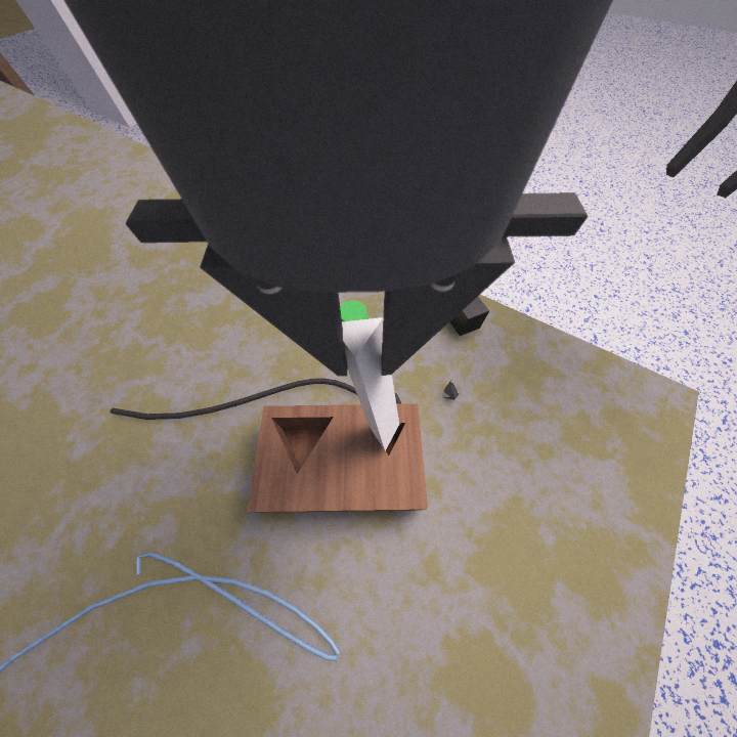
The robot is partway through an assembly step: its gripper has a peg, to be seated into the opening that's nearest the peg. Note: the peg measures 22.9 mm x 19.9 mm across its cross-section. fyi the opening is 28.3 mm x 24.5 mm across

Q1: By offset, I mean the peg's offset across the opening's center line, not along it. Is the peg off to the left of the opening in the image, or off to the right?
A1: It's off to the left.

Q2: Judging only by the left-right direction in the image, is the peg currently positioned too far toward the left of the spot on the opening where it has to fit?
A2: Yes

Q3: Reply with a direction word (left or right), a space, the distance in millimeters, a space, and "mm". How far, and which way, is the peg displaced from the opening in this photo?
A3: left 2.7 mm

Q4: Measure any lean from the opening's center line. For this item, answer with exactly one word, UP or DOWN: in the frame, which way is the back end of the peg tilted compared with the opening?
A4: UP

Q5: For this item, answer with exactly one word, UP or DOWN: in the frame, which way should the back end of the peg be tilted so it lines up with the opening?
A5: DOWN

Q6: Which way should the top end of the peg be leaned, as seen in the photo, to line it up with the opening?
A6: Right

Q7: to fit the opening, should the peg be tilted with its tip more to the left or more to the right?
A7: left

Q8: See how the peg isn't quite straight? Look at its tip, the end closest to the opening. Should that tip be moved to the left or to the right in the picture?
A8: Left
